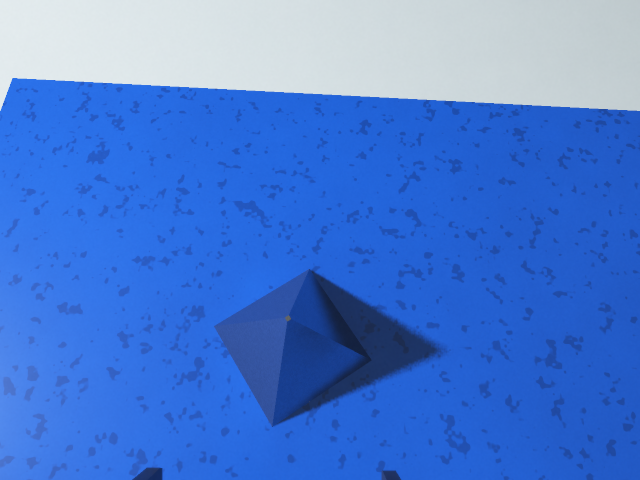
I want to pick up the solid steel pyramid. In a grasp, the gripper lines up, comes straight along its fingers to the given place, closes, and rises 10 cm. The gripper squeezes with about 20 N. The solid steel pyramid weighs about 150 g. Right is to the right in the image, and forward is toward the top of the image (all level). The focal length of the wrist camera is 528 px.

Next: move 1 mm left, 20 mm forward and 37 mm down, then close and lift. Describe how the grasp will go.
The fingers miss it, and close on air.

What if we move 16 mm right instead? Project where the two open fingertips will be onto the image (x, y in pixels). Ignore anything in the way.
[227, 474] and [445, 477]

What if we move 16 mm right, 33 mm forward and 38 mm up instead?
[212, 299] and [474, 303]

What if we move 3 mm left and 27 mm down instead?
[176, 474] and [360, 477]

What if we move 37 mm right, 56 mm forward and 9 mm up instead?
[312, 251] and [508, 254]
